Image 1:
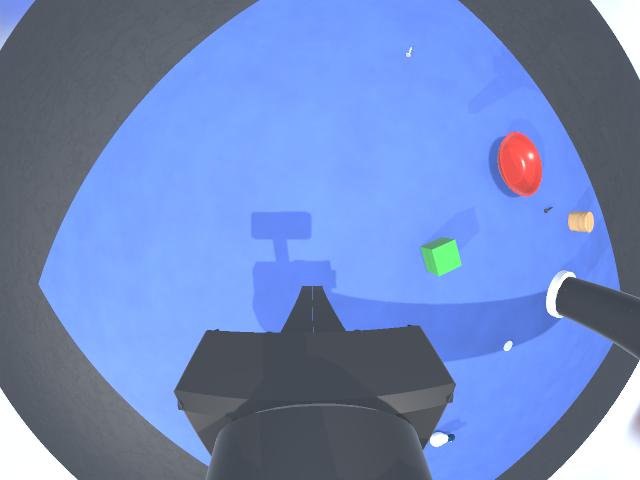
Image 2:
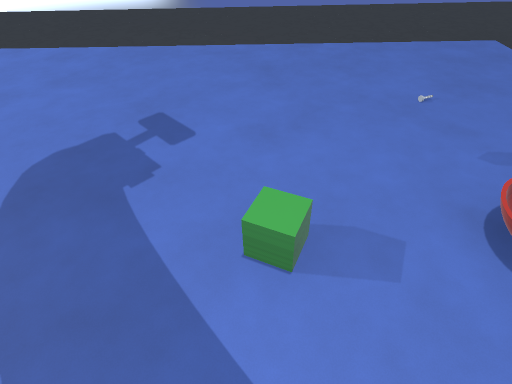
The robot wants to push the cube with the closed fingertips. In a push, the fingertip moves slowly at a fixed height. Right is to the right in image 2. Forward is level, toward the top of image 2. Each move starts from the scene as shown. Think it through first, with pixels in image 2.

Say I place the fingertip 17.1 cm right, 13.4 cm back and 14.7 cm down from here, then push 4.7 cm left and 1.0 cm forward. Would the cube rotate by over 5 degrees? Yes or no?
Center of mass: [277, 228]
Path: [362, 257] to [289, 246]
Looking along the push, its line passes 0.6 cm left of the center of mass.
Pushing on the left turns it clockwise.
Answer: Yes

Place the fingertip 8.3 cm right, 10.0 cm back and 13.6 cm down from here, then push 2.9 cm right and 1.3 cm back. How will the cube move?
Center of mass: [277, 228]
Path: [229, 211] to [270, 224]
The line of the push goes through the center of mass.
That leaves almost no lever to turn it.
Answer: It slides along with almost no turn.

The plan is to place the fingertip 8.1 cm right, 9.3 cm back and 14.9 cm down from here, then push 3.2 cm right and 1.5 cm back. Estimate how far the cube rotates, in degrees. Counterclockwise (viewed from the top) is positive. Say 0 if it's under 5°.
Center of mass: [277, 228]
Path: [228, 217] to [270, 231]
Looking along the push, its line passes 0.6 cm left of the center of mass.
Pushing on the left turns it clockwise.
Answer: -16
